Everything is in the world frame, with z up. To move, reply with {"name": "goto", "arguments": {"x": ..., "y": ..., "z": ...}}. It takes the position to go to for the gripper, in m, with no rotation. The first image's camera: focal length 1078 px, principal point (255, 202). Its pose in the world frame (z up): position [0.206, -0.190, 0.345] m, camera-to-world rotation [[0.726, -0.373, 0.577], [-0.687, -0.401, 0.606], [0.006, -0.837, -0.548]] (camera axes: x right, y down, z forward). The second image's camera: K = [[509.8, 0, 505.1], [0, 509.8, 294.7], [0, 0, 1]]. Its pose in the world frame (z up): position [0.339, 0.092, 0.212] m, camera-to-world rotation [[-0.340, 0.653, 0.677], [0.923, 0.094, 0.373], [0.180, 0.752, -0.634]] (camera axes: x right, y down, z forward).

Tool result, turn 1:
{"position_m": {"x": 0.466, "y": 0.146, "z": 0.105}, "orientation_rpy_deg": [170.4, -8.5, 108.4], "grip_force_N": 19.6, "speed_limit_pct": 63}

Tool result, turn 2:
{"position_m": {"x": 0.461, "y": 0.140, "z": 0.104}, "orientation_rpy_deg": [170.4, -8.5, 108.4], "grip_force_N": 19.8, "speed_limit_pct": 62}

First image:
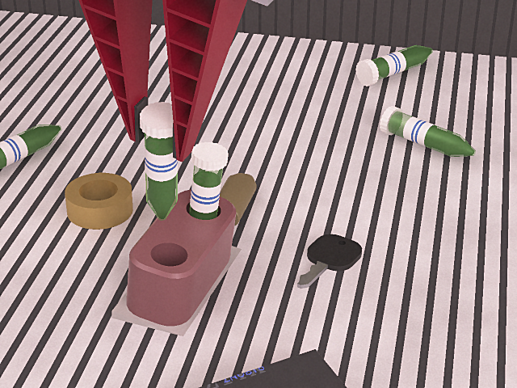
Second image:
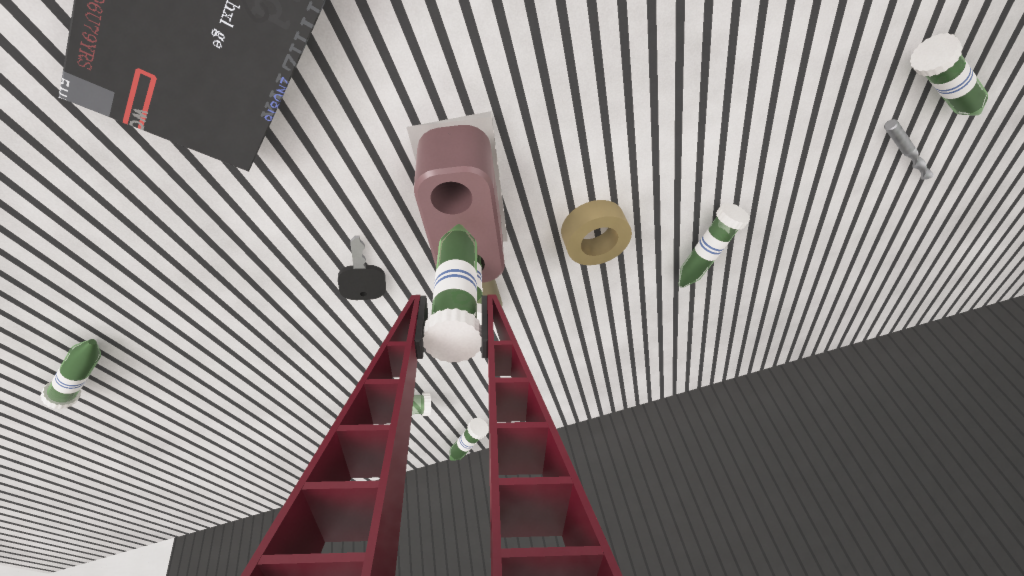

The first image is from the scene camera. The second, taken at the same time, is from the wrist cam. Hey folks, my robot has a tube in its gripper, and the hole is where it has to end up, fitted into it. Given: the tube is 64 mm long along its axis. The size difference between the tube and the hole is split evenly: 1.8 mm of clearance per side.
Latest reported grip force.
19.8 N
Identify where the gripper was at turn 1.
{"x": 0.466, "y": 0.146, "z": 0.105}
